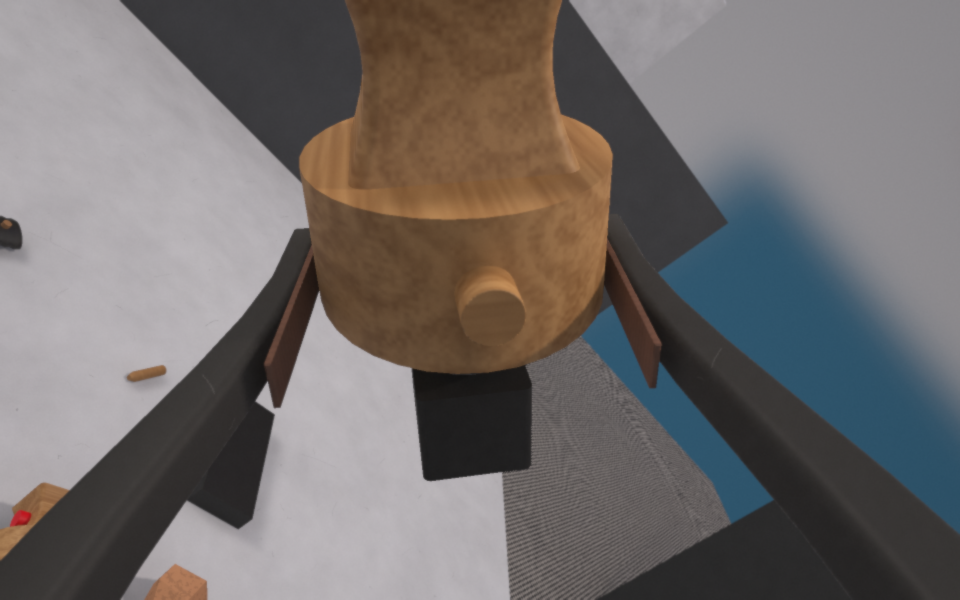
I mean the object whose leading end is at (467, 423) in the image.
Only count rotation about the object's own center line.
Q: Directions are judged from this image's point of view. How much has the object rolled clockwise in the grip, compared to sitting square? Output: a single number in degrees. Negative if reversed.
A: -5.9
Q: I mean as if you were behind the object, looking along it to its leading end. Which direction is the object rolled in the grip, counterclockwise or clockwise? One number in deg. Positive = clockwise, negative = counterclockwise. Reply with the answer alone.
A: -5.9
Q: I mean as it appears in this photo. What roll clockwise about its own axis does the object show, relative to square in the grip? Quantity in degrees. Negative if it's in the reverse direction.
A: -5.9
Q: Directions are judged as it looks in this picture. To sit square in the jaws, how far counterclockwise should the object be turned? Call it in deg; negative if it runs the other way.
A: -5.9
